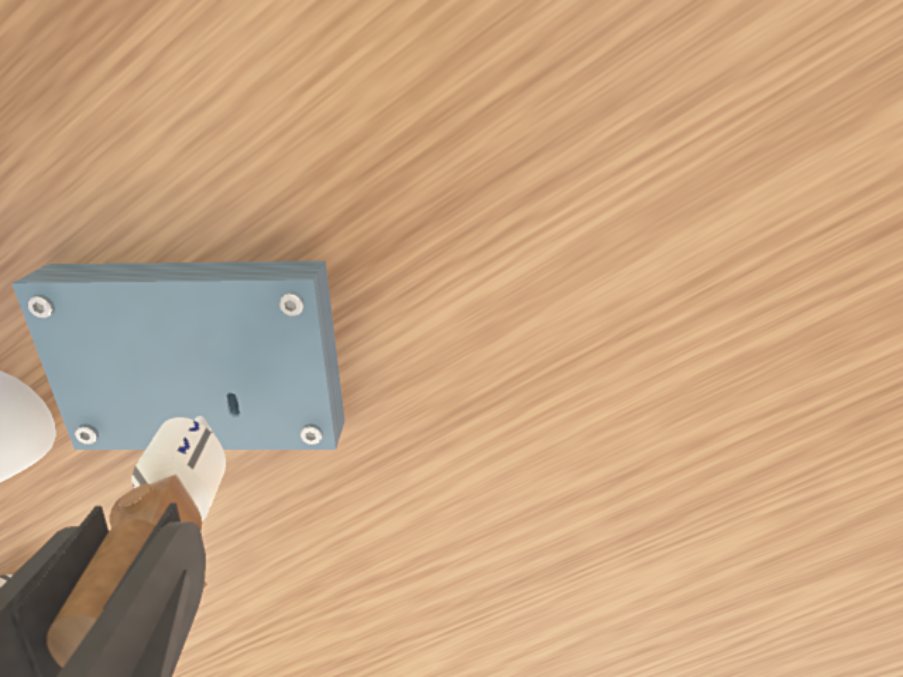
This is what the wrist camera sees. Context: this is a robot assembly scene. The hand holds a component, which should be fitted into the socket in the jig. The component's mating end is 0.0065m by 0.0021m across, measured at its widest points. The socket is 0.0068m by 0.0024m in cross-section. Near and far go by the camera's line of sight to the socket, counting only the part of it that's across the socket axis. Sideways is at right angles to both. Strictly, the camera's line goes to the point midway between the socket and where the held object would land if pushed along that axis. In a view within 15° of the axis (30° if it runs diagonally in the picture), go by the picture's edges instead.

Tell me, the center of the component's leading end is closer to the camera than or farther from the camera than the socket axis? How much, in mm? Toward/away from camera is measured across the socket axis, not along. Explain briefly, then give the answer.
Leading end at (205, 427), socket at (232, 405)
Gap along the axis ≈ 9.4 mm
Pushed straight in, it lands at (219, 405)
Its miss has a component of 6.3 px farther from the camera
Scale that way ≈ 3.23 px/mm
Offset = 6.3 / 3.23 = 2.0 mm
=> Farther, 2.0 mm
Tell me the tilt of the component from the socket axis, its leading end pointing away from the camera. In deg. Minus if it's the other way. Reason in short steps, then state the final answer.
If it were straight, the component would be seen about 42° from end-on
It's seen about 33° from end-on
Its tail end leans 42 - 33 = 9° closer to the camera, so its leading end points farther from the camera
=> +9
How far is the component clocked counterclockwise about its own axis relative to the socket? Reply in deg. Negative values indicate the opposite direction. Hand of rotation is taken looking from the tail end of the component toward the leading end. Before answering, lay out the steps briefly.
Across its leading end, its midline runs from (198, 416) to (211, 438)
Matched to the socket, that would run from (202, 415) to (207, 439)
So it's rolled about 18° counterclockwise
=> +18
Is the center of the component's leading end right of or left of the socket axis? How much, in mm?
Left, 2.6 mm
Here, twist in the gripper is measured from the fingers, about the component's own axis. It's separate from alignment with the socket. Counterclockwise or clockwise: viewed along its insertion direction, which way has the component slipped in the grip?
It has slipped counterclockwise in the grip.
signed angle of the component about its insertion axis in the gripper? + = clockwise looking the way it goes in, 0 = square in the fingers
-18°
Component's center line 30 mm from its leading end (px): (162, 509)
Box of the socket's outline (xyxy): [226, 393, 239, 416]
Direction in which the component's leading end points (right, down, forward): [-0.11, -0.36, 0.93]
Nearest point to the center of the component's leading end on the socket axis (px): (218, 427)
